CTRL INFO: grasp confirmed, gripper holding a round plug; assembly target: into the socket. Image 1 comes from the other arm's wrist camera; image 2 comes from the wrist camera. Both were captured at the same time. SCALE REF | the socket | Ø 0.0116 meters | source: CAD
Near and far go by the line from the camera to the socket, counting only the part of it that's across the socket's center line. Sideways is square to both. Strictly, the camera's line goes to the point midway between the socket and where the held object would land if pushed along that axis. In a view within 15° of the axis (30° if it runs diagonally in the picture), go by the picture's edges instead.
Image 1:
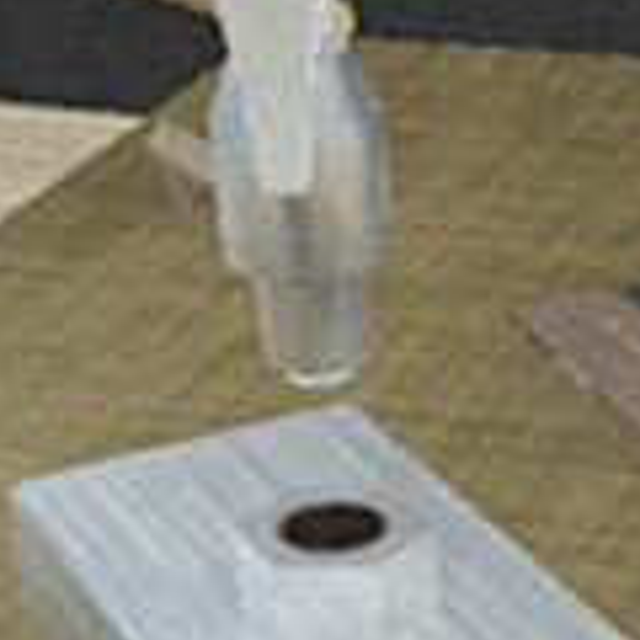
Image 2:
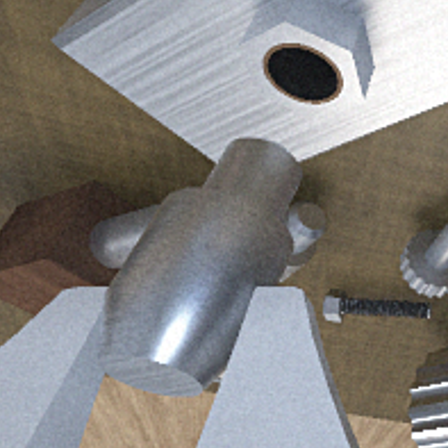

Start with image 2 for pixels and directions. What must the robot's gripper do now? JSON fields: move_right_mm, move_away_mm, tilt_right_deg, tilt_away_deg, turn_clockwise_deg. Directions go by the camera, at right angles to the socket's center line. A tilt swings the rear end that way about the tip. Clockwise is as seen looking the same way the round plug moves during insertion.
{"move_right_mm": 0.0, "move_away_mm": 0.0, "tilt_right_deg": 4, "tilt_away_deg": -1, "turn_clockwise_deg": 0}
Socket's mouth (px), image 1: (333, 527)
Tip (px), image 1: (321, 366)
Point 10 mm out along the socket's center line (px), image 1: (326, 442)
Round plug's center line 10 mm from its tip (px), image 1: (312, 280)
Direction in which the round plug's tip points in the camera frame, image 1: [0.12, 0.91, 0.39]
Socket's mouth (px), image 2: (303, 74)
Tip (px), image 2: (268, 156)
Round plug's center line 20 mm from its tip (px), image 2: (210, 265)
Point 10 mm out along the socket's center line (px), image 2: (286, 115)
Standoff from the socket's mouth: 0.0188 m
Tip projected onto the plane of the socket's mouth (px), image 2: (303, 74)
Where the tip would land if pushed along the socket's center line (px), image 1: (333, 527)
